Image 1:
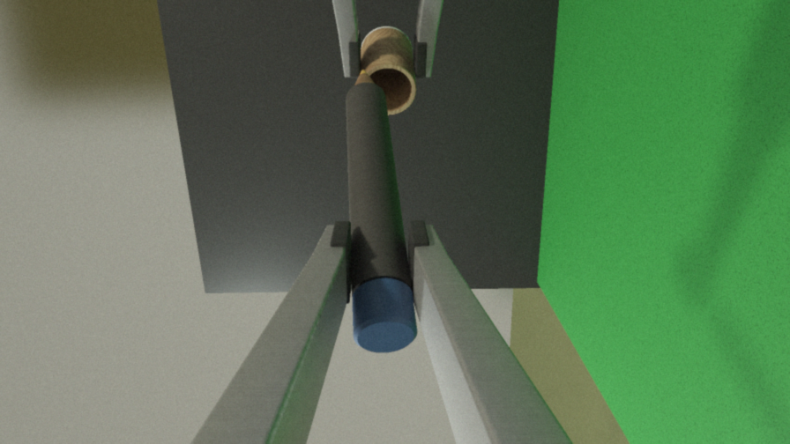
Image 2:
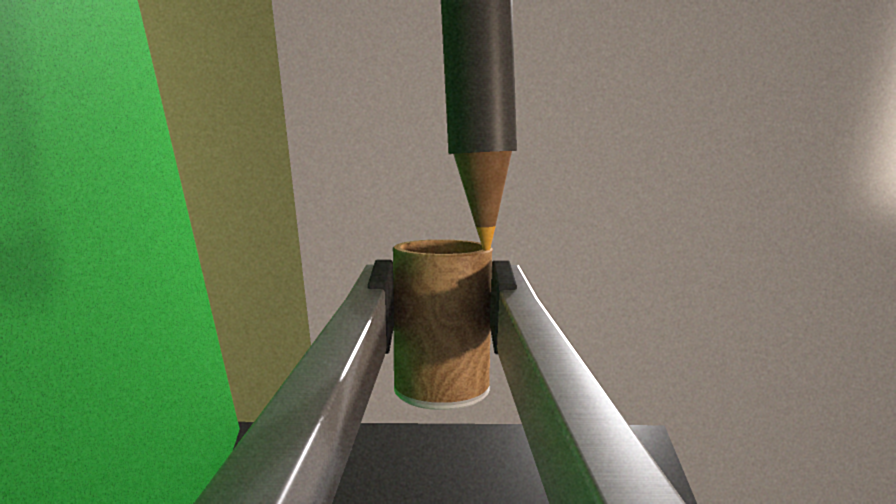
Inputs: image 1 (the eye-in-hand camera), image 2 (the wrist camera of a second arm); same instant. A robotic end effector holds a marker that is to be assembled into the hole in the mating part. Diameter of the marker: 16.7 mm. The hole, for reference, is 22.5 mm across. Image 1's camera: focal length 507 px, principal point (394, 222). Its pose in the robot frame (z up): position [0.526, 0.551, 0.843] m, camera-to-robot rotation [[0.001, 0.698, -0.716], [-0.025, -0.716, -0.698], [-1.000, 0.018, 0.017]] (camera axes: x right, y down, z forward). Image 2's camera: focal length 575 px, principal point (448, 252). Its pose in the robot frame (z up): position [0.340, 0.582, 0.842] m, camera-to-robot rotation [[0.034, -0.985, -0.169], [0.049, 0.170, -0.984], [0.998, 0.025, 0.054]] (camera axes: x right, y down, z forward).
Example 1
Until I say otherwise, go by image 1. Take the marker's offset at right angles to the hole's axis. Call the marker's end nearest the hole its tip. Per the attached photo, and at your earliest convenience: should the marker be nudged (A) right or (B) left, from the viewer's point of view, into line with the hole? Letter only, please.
A
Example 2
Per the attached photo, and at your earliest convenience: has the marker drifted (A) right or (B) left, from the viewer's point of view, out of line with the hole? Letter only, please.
B
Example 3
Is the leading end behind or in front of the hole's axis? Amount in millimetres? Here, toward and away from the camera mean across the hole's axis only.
in front, 9.8 mm
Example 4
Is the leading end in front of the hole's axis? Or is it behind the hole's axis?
in front
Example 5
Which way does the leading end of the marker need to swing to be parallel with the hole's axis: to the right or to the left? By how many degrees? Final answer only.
right, 3 degrees
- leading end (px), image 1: (363, 71)
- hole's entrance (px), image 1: (387, 90)
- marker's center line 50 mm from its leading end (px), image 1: (369, 137)
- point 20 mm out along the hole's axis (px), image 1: (388, 114)
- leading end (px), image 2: (486, 250)
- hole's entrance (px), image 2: (442, 246)
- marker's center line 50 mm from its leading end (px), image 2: (477, 40)
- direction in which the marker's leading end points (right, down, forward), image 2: [0.05, 0.99, 0.16]
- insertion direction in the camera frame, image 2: [-0.01, 0.99, 0.17]
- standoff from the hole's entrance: 0.8 mm
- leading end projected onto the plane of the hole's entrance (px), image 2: (486, 253)
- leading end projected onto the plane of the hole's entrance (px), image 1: (363, 70)
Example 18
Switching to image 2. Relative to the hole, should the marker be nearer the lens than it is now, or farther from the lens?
Farther
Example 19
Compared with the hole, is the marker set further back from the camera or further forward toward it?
Further forward
